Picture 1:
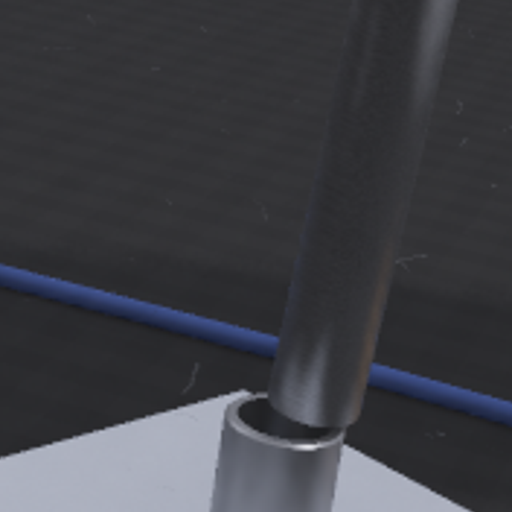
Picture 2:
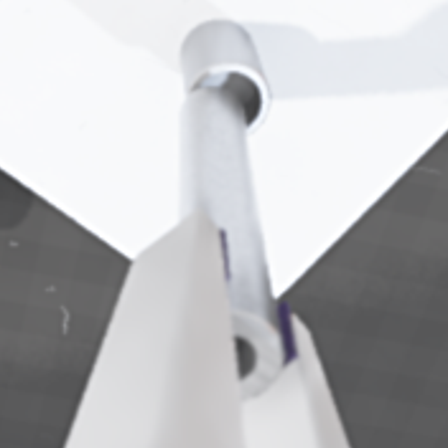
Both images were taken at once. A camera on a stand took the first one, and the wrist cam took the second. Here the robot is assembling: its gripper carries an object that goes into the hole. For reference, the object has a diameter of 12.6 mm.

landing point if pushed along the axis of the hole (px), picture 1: (311, 415)
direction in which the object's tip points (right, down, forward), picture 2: [0.00, -0.44, 0.90]
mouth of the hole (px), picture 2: (228, 102)
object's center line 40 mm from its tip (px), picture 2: (217, 196)
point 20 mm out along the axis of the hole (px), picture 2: (238, 144)

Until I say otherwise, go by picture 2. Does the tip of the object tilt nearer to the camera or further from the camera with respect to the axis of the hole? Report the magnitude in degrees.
further, 5 deg
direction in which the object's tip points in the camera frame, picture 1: [-0.16, 0.92, 0.36]

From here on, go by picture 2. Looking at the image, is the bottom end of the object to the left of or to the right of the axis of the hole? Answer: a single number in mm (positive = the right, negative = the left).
-3.8
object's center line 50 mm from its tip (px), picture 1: (393, 50)

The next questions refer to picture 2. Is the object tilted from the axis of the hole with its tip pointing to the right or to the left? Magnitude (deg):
right, 2 deg

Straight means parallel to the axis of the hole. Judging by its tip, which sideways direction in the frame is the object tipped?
Right

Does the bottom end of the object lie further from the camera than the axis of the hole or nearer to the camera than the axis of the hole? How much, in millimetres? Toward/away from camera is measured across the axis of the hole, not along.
further, 1.5 mm

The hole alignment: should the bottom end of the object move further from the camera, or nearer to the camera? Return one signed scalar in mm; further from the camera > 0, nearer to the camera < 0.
-1.5
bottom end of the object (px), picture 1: (313, 403)
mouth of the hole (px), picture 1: (285, 418)
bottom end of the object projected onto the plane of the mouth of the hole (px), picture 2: (210, 114)
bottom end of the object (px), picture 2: (211, 118)
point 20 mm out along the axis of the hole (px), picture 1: (307, 277)
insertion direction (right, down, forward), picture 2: [-0.05, -0.50, 0.86]

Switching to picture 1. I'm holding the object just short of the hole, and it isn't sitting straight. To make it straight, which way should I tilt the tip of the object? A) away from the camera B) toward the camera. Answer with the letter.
B
